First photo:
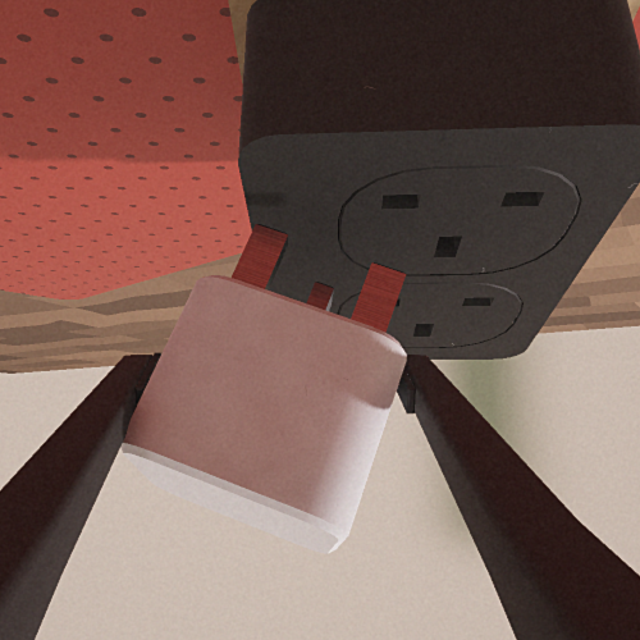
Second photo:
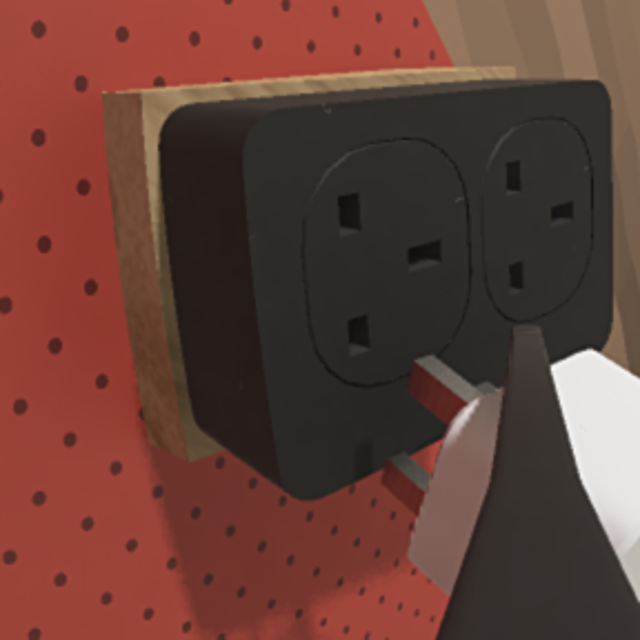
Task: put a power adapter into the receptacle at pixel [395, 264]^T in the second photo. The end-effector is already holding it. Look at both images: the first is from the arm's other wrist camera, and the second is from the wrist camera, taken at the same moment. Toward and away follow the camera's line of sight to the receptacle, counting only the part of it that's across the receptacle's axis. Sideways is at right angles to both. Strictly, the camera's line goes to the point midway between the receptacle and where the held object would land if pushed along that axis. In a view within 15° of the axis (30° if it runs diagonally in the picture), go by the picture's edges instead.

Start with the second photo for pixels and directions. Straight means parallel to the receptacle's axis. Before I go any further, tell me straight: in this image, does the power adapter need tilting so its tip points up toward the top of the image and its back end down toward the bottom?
No

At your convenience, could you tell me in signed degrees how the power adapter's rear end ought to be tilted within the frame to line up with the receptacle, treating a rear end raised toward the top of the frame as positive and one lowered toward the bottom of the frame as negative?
+17°

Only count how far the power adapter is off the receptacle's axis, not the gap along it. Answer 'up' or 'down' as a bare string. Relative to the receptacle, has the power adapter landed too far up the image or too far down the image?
down

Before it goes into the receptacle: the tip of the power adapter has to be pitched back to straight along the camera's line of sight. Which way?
Away from the lens

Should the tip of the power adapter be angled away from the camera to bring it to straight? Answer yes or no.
yes

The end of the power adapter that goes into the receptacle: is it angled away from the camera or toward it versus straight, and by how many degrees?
Toward the camera, 10°

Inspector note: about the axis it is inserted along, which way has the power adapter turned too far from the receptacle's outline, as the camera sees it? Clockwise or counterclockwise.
clockwise

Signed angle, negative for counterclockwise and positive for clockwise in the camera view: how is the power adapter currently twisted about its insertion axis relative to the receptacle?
4°

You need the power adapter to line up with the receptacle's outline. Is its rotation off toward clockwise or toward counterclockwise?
It's off toward clockwise.

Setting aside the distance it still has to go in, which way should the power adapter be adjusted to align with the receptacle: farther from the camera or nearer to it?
Nearer

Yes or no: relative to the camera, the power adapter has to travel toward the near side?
Yes

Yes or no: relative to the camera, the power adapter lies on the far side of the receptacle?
Yes
